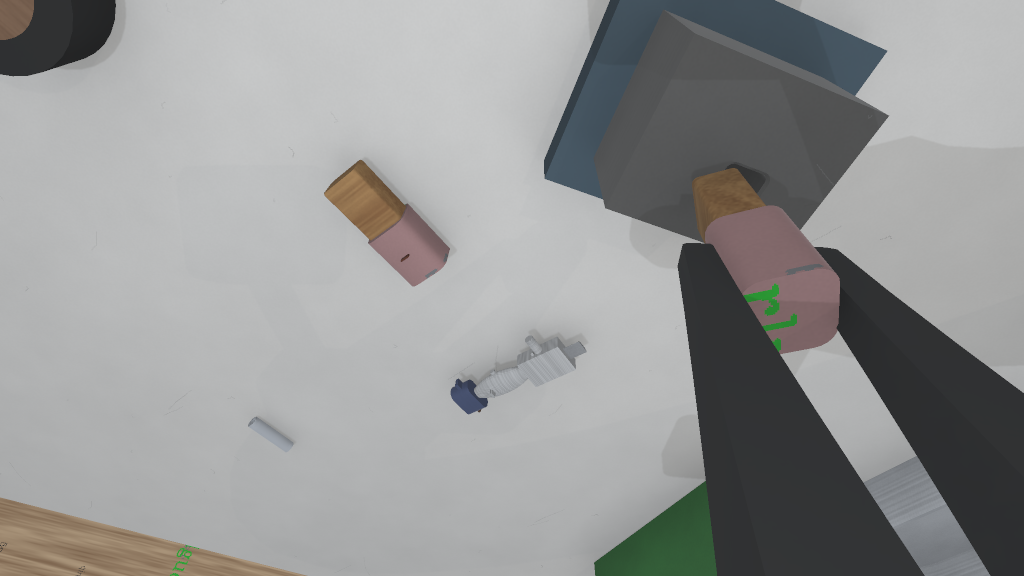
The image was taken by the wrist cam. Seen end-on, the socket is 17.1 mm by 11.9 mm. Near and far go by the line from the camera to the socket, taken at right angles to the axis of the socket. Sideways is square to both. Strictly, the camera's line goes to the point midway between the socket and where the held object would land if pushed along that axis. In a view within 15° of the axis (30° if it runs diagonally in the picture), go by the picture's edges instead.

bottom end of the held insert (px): [716, 200]
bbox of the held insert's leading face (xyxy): [691, 166, 740, 231]
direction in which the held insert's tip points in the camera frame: [0.04, -0.58, 0.82]
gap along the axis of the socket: 6.8 mm
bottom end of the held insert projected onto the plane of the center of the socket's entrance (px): [709, 189]
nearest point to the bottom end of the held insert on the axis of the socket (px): [740, 209]

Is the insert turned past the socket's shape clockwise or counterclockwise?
counterclockwise

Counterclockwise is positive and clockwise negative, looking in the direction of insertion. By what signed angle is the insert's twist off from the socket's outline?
+37°

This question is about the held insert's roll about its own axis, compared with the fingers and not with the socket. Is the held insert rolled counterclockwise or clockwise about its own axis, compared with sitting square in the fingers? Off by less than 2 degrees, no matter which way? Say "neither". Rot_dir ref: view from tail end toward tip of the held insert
counterclockwise

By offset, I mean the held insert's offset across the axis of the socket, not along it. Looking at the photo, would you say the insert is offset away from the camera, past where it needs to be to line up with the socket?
No

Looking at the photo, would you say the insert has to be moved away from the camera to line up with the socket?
Yes
